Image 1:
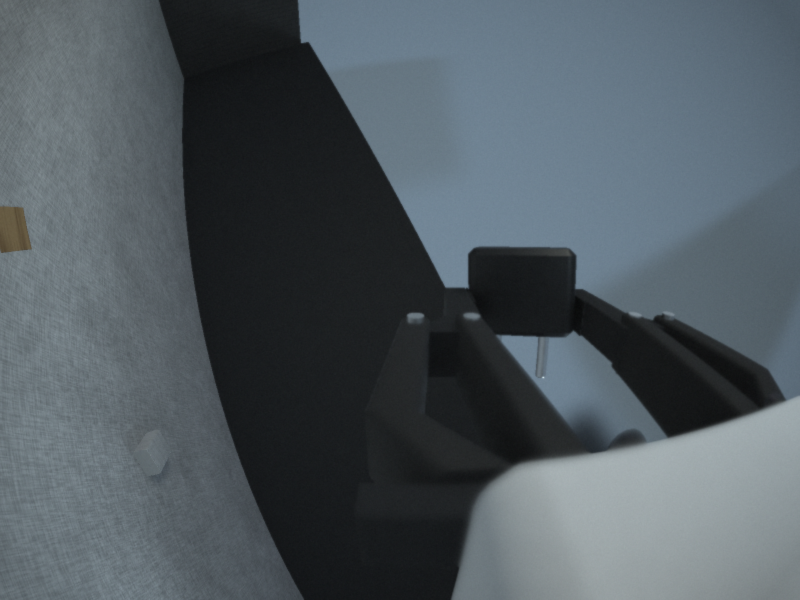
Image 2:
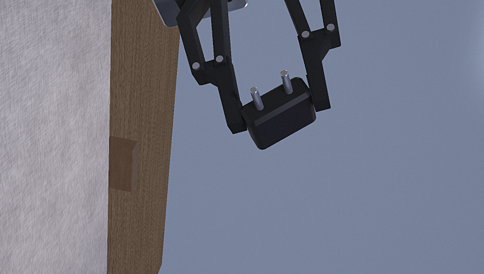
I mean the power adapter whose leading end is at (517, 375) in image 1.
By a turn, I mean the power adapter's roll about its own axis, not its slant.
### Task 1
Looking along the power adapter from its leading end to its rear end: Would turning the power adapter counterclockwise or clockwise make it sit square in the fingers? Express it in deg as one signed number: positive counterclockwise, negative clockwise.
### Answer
-18

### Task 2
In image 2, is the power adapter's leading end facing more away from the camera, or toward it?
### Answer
Toward

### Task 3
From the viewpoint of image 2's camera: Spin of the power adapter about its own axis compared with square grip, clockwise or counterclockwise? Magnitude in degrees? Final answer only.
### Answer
Counterclockwise, 18 deg

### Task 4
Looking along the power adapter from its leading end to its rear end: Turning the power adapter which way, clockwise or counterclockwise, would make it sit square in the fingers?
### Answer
Clockwise

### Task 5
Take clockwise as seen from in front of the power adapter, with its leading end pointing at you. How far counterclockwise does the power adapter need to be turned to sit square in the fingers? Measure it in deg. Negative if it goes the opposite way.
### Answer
-18
